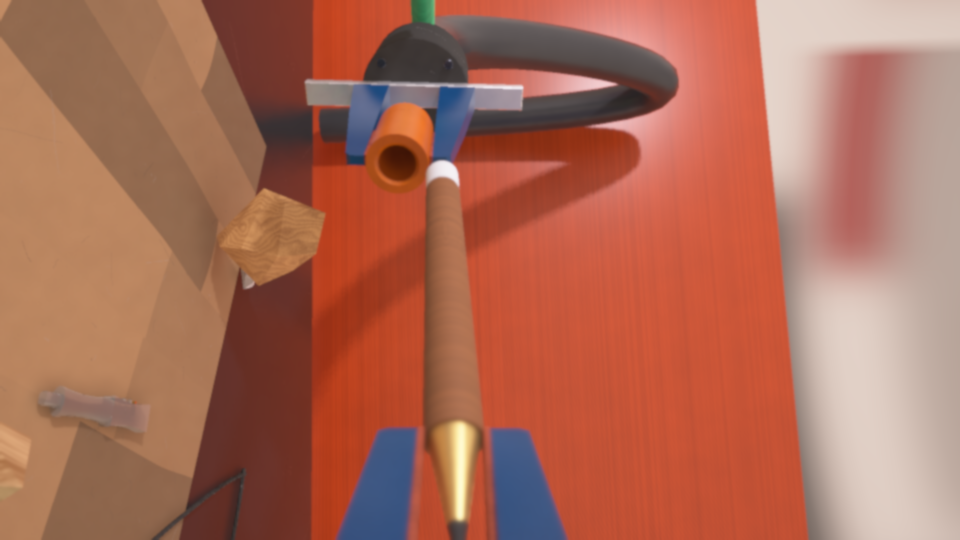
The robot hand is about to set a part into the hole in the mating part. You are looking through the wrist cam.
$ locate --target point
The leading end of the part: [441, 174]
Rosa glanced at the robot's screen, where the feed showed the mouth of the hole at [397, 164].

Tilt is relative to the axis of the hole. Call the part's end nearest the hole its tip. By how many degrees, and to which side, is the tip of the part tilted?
3° to the left

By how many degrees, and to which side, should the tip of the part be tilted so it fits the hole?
3° to the right

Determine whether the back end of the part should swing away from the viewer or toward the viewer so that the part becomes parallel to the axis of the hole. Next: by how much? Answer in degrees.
1° toward

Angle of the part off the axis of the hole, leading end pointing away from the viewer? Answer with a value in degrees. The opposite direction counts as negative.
-1
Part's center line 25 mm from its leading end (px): [443, 204]
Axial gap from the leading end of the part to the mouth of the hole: 6.1 mm
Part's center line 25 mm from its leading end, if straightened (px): [439, 203]
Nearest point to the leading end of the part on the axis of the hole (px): [395, 170]
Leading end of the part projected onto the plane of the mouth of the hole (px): [442, 168]
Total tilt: 3°
